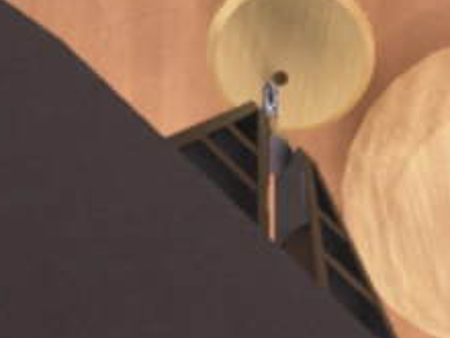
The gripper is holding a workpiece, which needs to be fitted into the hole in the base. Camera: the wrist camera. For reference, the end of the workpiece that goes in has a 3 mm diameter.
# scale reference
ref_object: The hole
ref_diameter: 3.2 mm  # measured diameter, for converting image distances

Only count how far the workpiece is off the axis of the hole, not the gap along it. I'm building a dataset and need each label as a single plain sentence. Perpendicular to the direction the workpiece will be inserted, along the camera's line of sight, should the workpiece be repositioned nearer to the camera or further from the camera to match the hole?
It should be repositioned nearer to the camera.

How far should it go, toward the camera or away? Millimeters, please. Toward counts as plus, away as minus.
+1 mm

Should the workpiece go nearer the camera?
Yes

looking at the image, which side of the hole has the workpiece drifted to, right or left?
left

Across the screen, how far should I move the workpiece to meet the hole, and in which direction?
2 mm to the right

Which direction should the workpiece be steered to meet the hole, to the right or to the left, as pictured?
It should be steered to the right.
